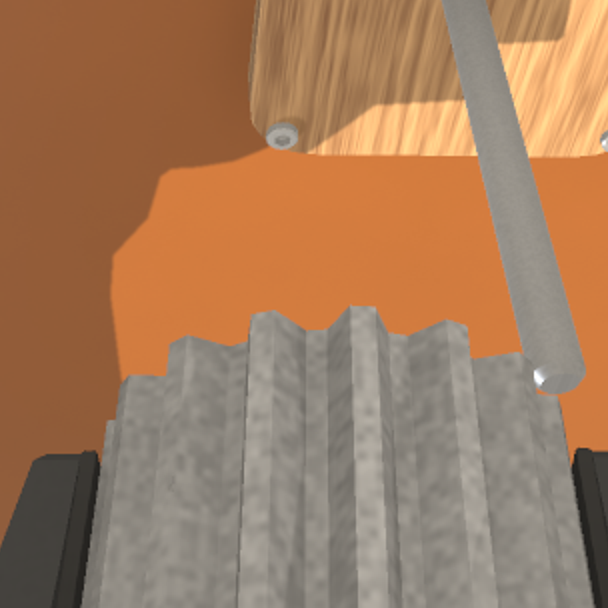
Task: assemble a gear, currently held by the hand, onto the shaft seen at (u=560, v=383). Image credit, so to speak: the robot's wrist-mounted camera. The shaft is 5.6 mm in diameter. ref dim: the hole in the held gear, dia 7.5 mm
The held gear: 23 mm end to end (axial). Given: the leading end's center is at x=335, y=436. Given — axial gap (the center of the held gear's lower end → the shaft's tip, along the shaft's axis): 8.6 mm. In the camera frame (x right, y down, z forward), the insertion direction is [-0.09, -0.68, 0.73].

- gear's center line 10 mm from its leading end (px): x=336, y=554
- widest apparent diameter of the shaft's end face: 40 px
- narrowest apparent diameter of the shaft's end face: 20 px
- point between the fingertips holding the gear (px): x=336, y=471
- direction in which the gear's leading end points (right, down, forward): [-0.01, -0.66, 0.75]
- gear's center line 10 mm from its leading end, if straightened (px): x=346, y=555
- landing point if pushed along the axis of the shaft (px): x=326, y=347
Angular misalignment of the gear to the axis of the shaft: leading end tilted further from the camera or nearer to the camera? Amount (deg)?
further, 2.0 deg
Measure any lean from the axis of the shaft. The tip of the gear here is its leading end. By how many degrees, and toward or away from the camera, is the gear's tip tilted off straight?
2.0 degrees, away from the camera.
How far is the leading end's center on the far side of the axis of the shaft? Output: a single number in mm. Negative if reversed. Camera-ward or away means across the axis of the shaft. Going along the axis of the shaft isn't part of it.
-13
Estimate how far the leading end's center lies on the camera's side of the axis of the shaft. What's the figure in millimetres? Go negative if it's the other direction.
+13
